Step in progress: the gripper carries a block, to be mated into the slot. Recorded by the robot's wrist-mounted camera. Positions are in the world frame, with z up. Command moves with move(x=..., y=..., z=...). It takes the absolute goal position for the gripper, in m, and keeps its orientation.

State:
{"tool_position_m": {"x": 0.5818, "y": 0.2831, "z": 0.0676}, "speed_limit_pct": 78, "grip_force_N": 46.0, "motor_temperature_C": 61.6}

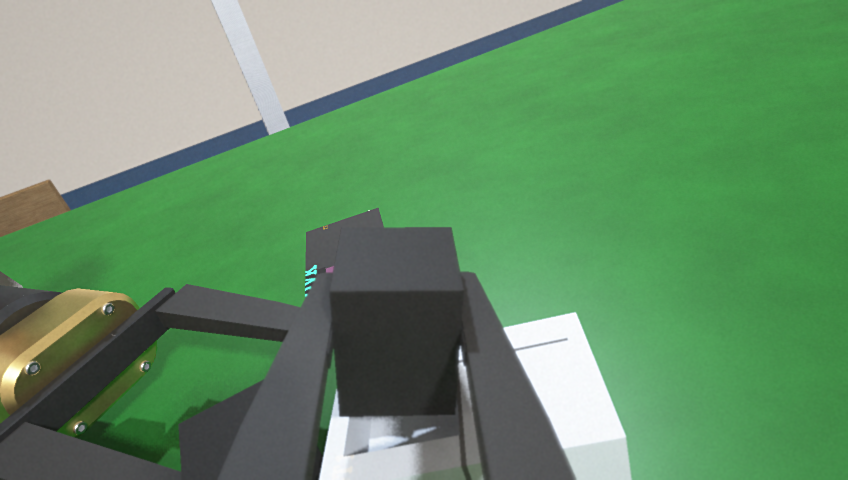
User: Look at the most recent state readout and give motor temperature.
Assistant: 61.6 C
